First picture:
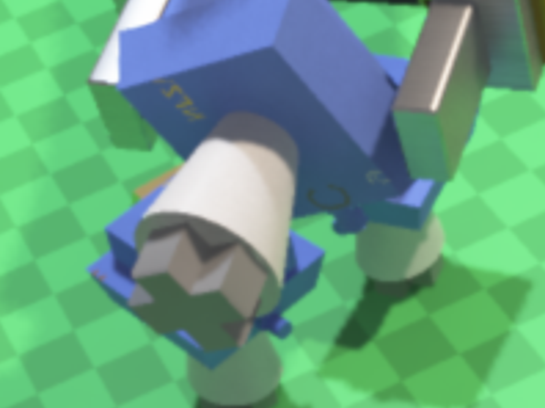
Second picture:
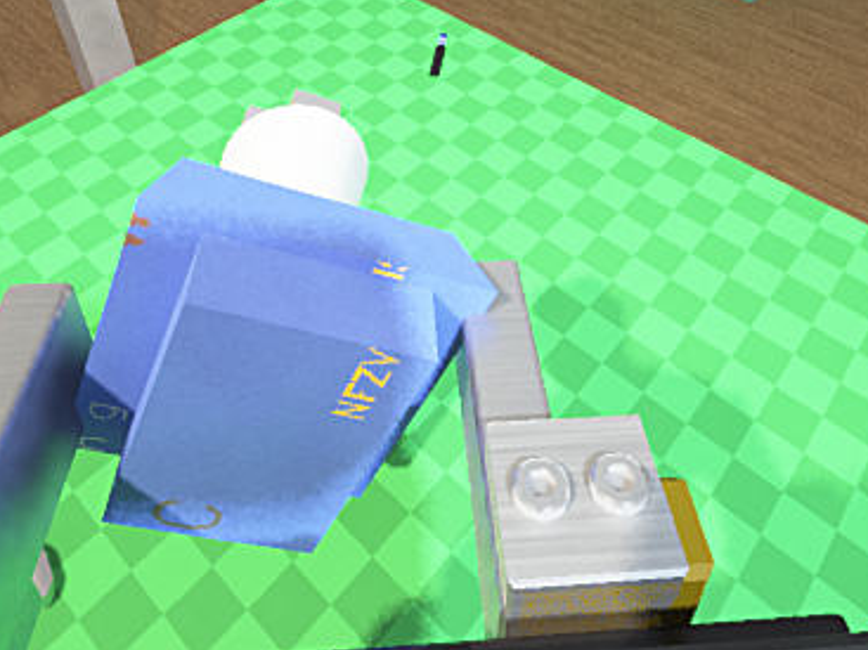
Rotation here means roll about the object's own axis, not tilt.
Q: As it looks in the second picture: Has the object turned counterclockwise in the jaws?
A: No
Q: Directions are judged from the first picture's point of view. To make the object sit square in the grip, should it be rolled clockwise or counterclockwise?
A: Clockwise
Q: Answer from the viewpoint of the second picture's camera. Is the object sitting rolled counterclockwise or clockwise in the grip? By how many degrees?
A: 24 degrees clockwise
